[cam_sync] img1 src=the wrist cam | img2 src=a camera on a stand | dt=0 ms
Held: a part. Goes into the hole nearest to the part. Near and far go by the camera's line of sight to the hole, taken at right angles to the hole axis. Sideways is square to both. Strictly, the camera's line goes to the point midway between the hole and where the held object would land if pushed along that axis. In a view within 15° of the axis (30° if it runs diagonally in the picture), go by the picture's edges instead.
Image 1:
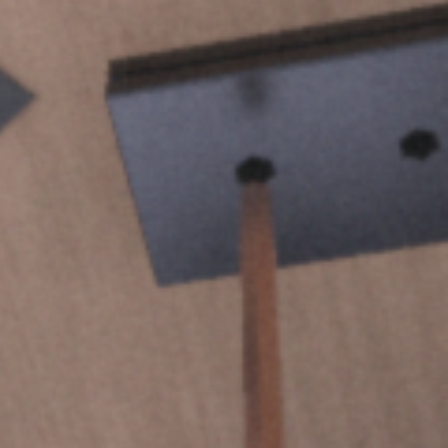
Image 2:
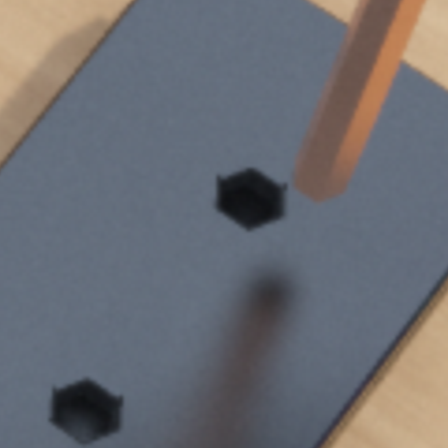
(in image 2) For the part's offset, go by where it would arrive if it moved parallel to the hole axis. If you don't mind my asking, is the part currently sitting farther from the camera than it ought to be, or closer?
closer
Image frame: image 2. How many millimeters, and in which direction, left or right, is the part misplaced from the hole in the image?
4 mm, right
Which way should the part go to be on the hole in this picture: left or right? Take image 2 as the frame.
left
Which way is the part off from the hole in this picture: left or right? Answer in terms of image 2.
right
